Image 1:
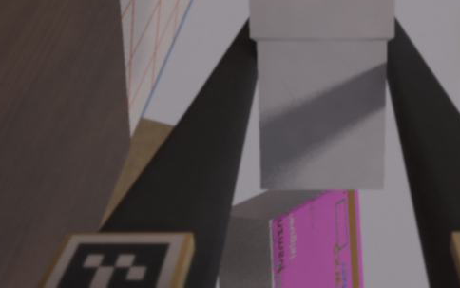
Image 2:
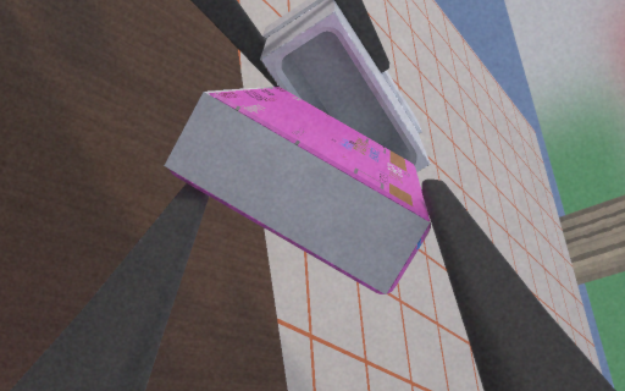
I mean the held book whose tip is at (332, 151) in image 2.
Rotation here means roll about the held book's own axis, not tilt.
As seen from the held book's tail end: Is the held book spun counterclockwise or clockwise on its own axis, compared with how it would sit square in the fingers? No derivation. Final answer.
clockwise
